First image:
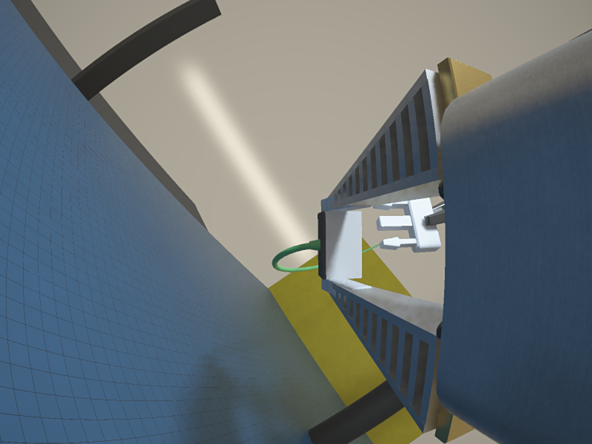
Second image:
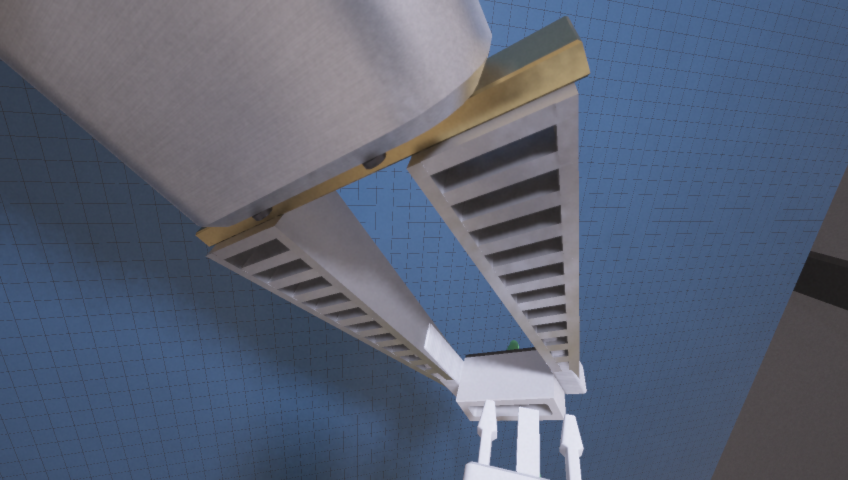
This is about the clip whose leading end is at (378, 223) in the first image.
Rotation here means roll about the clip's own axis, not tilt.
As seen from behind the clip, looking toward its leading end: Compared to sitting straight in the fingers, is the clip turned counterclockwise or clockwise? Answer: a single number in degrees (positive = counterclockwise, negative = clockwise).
-27

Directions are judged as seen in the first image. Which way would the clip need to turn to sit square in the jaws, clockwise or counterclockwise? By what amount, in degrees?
clockwise, 27 degrees

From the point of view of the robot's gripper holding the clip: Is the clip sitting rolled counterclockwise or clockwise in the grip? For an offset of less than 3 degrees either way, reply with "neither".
clockwise
